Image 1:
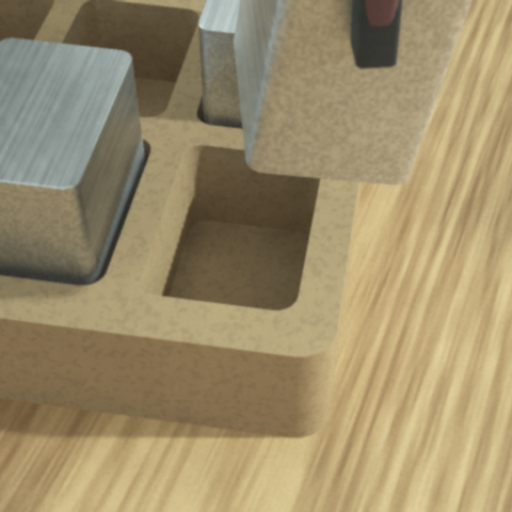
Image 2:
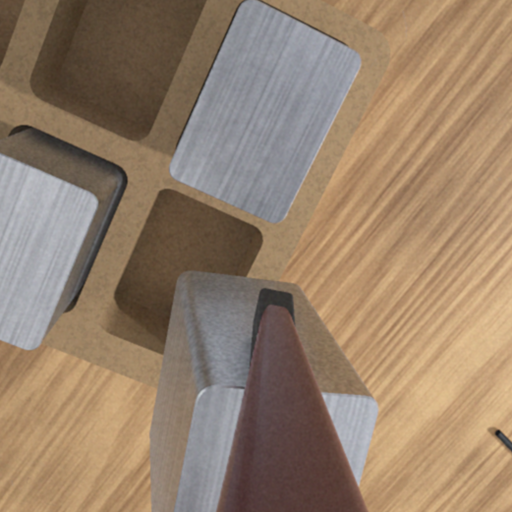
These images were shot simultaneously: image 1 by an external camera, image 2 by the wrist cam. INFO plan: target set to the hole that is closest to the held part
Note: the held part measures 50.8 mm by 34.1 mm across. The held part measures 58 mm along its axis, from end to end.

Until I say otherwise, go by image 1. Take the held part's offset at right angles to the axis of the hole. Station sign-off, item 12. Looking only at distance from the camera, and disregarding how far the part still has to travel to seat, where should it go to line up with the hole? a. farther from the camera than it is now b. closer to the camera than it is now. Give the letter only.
a
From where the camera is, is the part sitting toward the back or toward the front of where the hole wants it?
front
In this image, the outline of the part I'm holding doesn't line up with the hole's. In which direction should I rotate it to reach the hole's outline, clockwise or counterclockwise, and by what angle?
Clockwise, 13.6°.
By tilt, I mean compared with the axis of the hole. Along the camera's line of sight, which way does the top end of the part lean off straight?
Away from the camera
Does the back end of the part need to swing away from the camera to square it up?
No
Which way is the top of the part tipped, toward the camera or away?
away
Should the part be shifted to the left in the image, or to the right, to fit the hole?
It should be shifted to the left.
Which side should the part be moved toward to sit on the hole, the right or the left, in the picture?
left
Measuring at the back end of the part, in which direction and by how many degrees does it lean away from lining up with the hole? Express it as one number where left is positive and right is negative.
-9.6°
